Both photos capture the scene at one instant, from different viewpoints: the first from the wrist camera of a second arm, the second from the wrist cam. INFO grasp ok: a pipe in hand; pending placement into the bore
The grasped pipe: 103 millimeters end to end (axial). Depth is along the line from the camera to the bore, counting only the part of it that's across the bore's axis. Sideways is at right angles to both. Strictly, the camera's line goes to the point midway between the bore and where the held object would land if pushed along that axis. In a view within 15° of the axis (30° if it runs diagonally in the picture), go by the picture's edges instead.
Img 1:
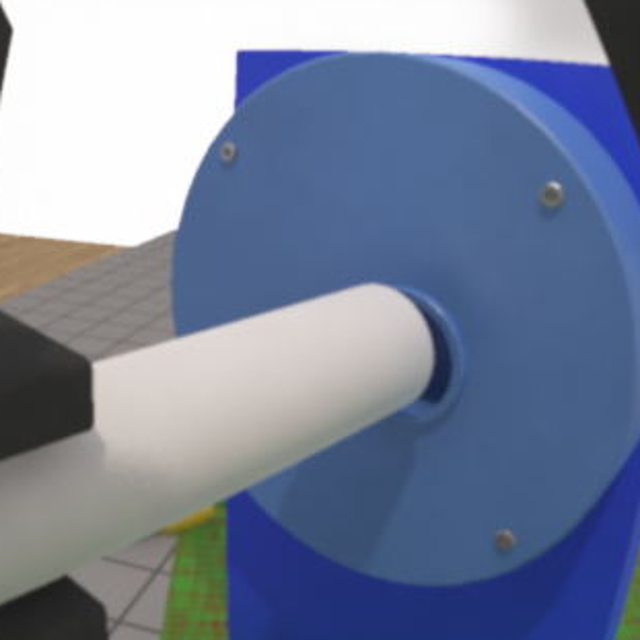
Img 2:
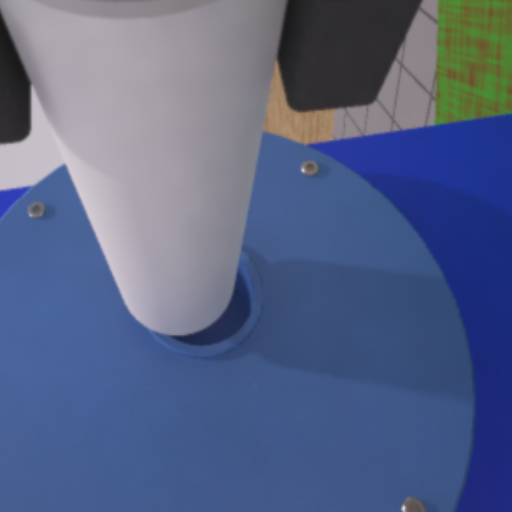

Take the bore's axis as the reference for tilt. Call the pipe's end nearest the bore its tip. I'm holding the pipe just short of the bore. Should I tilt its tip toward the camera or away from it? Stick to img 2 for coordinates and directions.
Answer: Toward the camera.

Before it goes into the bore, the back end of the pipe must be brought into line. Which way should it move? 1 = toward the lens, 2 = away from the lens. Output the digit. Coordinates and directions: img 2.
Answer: 2

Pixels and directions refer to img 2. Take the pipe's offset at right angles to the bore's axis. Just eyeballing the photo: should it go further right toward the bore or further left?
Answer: It should go further right.
